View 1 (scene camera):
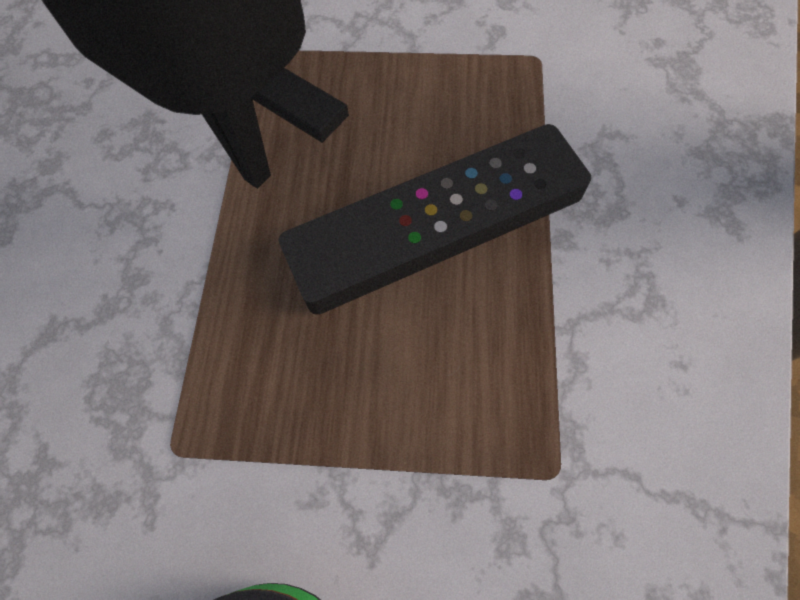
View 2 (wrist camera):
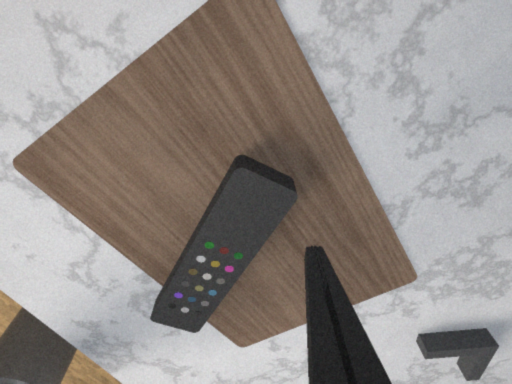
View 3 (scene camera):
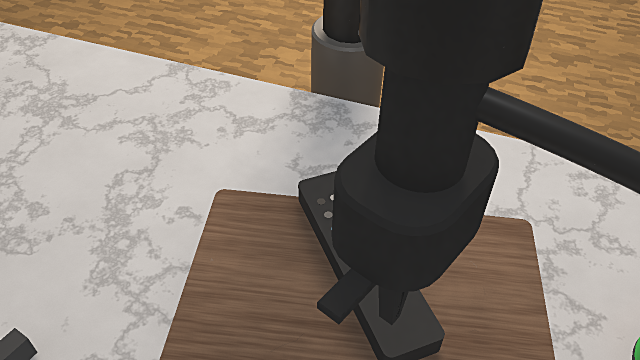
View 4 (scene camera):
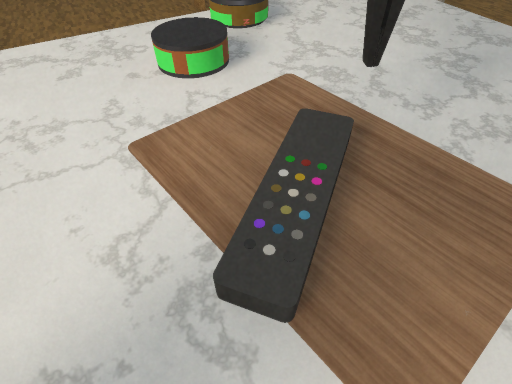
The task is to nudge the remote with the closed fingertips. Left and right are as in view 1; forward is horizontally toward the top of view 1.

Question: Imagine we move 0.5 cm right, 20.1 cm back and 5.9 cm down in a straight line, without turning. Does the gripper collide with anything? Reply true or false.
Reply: true
